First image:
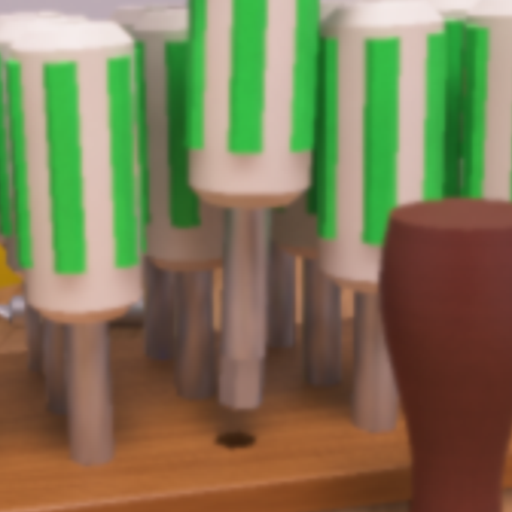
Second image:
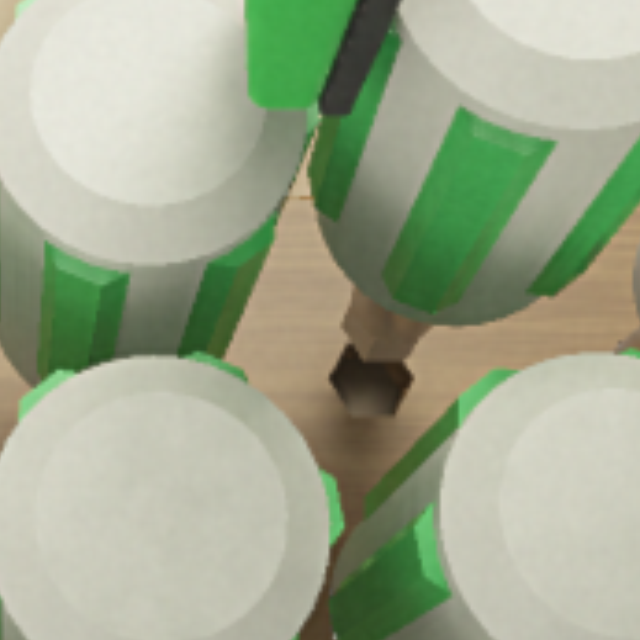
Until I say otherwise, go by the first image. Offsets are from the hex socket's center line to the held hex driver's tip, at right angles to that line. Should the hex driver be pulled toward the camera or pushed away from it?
pushed

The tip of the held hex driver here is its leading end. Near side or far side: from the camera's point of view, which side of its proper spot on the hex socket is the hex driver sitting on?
Near side

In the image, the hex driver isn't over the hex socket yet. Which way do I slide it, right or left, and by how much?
Left, 1 mm

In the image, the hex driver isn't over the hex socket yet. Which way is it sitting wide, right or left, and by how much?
Right, 1 mm

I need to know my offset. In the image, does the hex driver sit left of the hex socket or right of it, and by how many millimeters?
Right of it, 1 mm

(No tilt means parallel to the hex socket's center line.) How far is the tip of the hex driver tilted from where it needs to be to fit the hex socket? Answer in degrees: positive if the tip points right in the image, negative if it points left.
-3°

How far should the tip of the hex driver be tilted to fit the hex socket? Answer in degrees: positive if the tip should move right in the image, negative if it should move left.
+3°

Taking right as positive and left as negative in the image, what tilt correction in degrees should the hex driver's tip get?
3°
